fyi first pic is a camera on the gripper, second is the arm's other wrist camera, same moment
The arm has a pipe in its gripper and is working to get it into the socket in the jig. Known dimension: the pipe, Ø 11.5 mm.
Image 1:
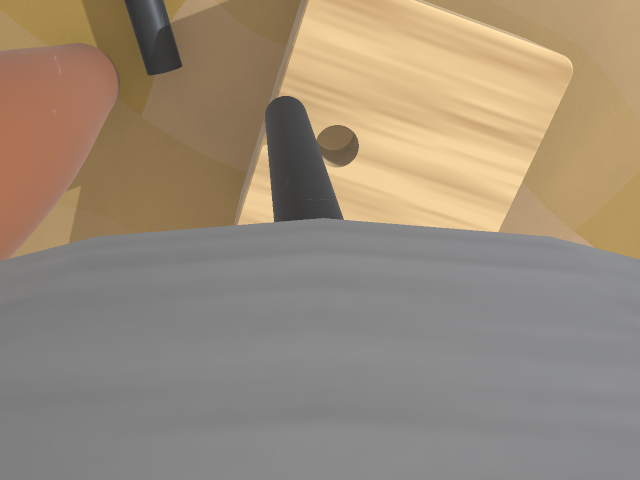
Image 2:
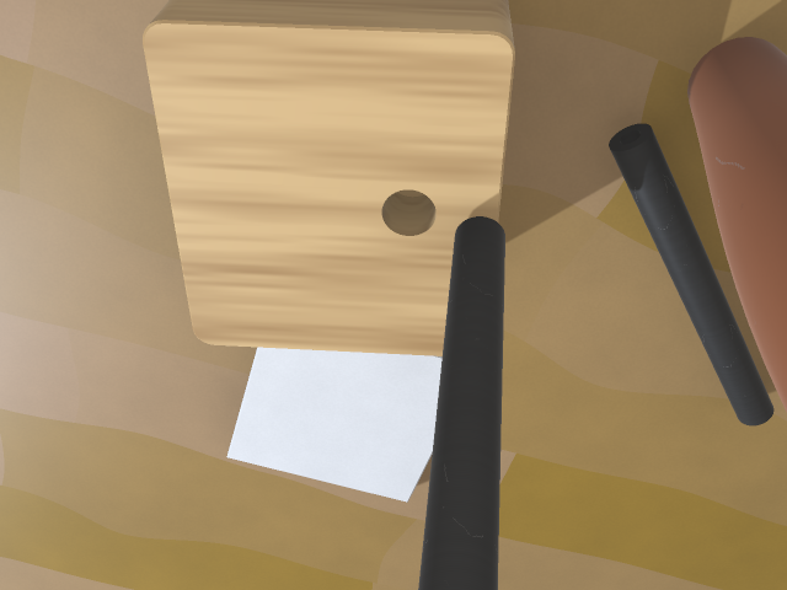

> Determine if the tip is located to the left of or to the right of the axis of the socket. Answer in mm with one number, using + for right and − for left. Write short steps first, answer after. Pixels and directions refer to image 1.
Tip at (285, 116), socket at (337, 146)
Gap along the axis ≈ 2.4 mm
Pushed straight in, it lands at (286, 114)
Its miss has a component of 50.8 px left
Scale that way ≈ 3.59 px/mm
Offset = 50.8 / 3.59 = 14.2 mm
Answer: -14.2
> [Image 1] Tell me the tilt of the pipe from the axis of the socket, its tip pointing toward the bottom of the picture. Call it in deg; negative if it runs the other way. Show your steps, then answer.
Tip at (285, 116)
50 mm back along its center line: (297, 171)
If it were straight, that would be at (283, 175)
The difference has a component of 3.1 px toward the top of the picture
At about 4.65 px/mm, that's 3.1 / 4.65 = 0.7 mm
Its rear end leans asin(0.7 / 50) = 1° that way, so its tip points toward the bottom of the picture
Answer: 1
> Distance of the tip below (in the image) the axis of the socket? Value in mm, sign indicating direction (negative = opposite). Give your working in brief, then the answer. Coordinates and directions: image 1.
Tip at (285, 116), socket at (337, 146)
Gap along the axis ≈ 2.4 mm
Pushed straight in, it lands at (286, 114)
Its miss has a component of 32.2 px toward the top of the picture
Scale that way ≈ 3.51 px/mm
Offset = 32.2 / 3.51 = 9.2 mm
Answer: -9.2
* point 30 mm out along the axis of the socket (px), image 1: (344, 181)
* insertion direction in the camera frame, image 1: [-0.04, -0.40, 0.92]
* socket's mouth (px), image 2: (408, 213)
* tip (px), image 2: (480, 237)
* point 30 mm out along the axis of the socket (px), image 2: (401, 293)
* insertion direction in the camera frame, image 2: [0.06, -0.60, 0.79]
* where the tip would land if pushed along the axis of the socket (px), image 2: (479, 231)
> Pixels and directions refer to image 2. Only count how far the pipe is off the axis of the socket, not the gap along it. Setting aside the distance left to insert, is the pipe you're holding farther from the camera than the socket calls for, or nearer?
Farther
